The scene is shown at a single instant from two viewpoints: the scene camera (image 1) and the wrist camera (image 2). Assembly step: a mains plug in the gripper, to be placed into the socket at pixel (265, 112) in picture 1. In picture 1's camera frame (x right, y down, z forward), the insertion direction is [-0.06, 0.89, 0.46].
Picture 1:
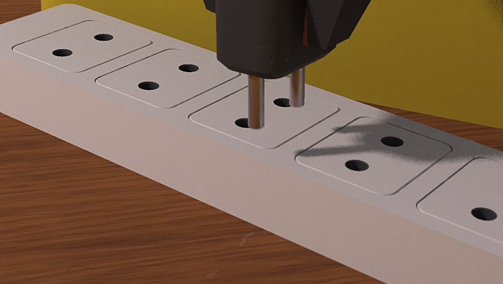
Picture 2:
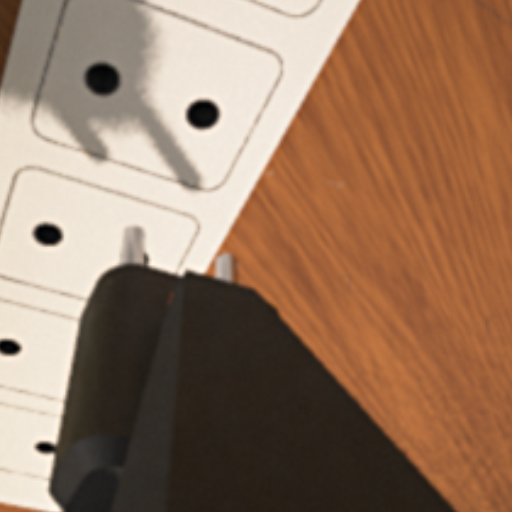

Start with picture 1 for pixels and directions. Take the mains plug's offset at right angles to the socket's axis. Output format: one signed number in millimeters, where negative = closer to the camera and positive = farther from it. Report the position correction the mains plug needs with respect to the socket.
20
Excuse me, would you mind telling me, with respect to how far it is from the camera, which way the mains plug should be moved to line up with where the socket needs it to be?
Farther from the camera
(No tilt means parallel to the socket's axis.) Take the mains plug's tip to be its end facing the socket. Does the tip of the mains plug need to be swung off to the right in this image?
No.
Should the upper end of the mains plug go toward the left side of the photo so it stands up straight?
No
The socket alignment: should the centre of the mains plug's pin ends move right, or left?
Left
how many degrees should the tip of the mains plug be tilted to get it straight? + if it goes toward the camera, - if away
-3°
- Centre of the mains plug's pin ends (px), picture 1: [277, 116]
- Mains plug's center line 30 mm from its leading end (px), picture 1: [277, 10]
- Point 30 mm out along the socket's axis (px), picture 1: [272, 16]
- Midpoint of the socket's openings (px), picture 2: [91, 247]
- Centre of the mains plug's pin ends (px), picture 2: [181, 246]
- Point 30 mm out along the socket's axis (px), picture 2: [73, 361]
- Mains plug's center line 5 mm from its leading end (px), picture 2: [180, 264]
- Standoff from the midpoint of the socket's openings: 9 mm
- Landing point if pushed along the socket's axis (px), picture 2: [180, 218]
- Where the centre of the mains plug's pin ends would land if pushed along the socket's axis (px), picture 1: [274, 144]
